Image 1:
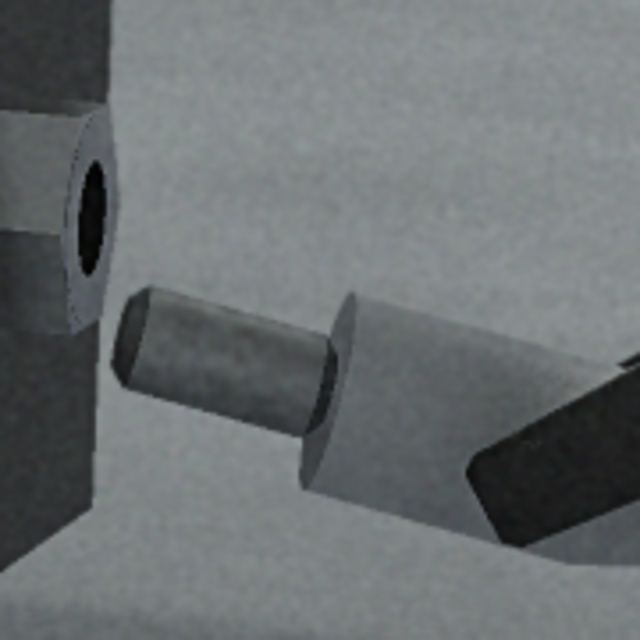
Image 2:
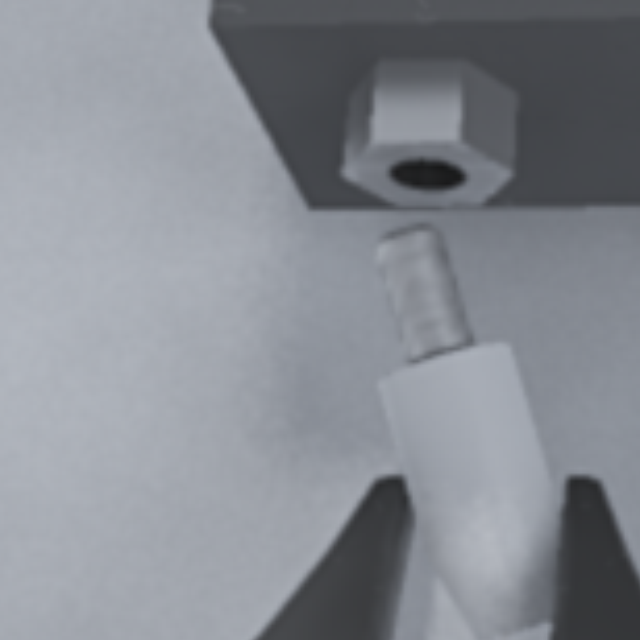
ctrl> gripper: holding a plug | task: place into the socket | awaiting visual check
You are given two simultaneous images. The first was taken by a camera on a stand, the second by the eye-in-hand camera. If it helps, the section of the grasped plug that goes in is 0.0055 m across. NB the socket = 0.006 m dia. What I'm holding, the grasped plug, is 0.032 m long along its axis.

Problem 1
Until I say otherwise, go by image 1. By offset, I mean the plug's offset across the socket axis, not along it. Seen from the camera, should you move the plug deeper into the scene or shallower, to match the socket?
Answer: Deeper
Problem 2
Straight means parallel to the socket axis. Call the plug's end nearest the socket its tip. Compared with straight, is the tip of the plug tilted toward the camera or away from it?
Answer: The tip is tilted 19° toward the camera.
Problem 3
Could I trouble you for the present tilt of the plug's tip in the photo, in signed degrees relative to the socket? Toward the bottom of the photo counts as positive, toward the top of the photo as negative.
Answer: -10°
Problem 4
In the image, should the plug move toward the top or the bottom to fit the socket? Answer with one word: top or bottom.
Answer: top
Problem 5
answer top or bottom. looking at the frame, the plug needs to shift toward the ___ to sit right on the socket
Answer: top
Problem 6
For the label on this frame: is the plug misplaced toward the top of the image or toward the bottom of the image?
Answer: Bottom
